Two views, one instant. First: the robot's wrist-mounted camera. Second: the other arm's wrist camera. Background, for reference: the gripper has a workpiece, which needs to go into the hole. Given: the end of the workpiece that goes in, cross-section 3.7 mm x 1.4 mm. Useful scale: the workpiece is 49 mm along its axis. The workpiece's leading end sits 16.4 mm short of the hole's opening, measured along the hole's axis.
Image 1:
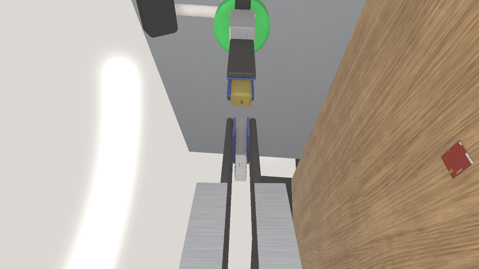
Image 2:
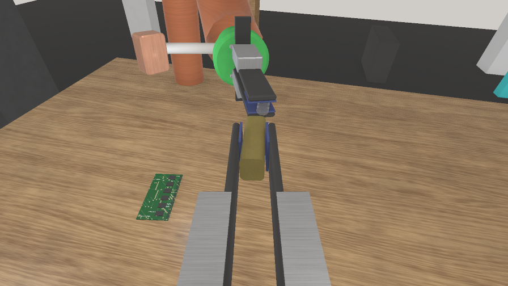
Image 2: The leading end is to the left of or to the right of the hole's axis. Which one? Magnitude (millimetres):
Right, 3 mm
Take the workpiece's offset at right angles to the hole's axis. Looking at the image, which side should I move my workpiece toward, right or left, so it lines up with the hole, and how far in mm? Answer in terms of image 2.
Left, 3 mm
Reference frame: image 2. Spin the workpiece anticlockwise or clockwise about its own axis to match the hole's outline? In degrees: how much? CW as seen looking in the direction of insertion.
Unclear from this view: somewhere between 14 degrees clockwise and 35 degrees anticlockwise. A closer look or another angle would help.
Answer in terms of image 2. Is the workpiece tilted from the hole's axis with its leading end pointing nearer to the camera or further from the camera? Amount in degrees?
Further, 1 degree
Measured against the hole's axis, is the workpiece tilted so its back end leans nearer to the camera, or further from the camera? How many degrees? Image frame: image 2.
Nearer, 1 degree
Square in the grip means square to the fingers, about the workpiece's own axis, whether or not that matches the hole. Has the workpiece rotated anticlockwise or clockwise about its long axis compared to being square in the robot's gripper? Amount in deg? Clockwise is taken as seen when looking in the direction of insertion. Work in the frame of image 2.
Hard to tell from this view: probably between 18 degrees clockwise and 31 degrees anticlockwise. A closer look or another angle would help.
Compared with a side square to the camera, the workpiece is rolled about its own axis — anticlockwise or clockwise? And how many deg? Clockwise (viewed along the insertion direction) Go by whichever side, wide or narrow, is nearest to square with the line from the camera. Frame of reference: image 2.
Unclear from this view: probably between 13 degrees clockwise and 40 degrees anticlockwise. A closer look or another angle would help.
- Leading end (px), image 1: (241, 119)
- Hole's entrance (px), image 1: (241, 102)
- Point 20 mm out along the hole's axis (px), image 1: (241, 120)
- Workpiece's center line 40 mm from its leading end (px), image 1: (240, 165)
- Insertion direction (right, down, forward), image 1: [0.01, -0.75, 0.67]
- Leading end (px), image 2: (261, 114)
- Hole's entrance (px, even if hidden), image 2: (257, 125)
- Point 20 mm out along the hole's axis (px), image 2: (258, 111)
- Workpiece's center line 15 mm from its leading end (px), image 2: (263, 105)
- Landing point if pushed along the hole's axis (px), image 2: (261, 125)
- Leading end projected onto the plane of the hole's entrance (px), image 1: (241, 105)
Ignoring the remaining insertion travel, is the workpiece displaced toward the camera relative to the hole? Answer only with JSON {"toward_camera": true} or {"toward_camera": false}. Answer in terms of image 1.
{"toward_camera": false}
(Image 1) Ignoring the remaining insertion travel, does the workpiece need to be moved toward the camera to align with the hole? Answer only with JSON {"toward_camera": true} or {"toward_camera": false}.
{"toward_camera": true}
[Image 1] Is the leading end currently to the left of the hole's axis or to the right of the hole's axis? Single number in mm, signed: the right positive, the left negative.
0
